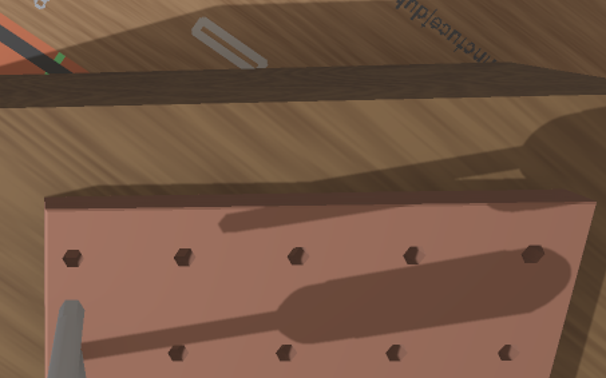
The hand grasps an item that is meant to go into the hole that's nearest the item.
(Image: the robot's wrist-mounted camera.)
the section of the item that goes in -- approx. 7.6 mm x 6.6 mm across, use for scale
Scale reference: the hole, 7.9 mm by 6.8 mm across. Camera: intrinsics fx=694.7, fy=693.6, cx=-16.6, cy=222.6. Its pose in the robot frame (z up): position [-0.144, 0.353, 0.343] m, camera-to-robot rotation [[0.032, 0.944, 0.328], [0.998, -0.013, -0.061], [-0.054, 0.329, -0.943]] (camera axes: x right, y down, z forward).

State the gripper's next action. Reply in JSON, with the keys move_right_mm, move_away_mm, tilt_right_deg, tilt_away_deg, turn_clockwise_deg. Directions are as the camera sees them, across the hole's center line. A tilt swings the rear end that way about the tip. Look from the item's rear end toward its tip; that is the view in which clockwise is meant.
{"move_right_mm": 2.9, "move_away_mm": 1.3, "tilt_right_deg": 8, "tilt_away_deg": -3, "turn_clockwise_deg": 1}

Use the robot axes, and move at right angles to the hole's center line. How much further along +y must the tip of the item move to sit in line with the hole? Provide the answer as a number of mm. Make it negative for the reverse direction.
3.1

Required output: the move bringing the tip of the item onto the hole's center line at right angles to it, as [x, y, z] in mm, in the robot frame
[0.8, 3.1, 0.0]

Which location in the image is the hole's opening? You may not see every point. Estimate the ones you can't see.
(73, 258)

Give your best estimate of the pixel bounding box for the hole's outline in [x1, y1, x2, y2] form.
[62, 249, 83, 267]

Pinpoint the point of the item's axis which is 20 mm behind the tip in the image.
(66, 345)

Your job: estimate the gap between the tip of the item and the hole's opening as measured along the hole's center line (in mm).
42.0 mm

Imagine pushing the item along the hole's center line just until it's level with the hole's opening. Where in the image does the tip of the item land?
(64, 256)

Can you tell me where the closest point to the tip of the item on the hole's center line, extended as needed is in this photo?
(82, 310)
